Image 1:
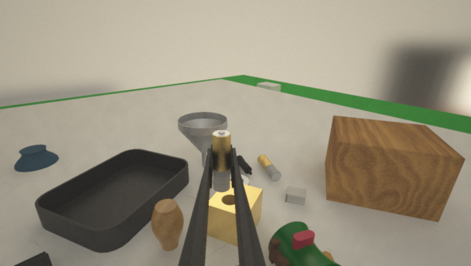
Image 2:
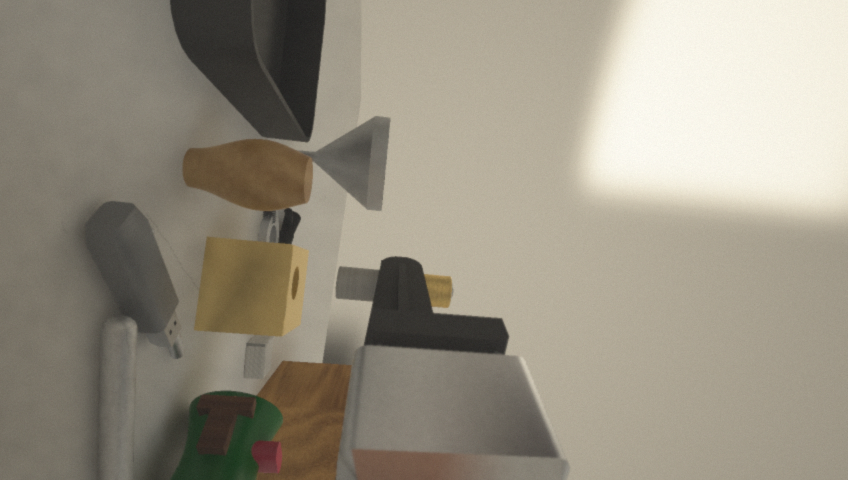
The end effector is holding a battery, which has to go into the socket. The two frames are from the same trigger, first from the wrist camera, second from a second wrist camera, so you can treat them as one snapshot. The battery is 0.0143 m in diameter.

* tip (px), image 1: (221, 187)
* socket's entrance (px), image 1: (229, 199)
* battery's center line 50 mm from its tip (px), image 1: (221, 133)
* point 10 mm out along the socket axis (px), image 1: (229, 190)
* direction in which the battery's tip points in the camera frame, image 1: [-0.02, 0.92, 0.38]
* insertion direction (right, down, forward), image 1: [-0.02, 0.93, 0.38]
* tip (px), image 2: (337, 282)
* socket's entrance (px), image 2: (295, 283)
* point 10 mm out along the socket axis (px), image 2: (317, 284)
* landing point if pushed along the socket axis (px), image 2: (291, 278)
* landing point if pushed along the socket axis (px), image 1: (221, 206)
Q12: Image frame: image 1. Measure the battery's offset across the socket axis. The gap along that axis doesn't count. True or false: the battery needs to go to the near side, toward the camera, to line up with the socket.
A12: False
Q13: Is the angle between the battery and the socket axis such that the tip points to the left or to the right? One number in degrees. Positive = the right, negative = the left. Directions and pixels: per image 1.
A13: 0.0
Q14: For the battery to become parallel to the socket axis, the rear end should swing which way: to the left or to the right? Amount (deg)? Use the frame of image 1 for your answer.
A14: 0.0°
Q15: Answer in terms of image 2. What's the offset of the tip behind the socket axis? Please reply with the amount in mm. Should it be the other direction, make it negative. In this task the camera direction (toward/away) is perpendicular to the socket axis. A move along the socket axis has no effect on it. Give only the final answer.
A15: -12
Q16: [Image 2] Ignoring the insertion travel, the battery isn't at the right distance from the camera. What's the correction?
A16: Move it farther from the camera.
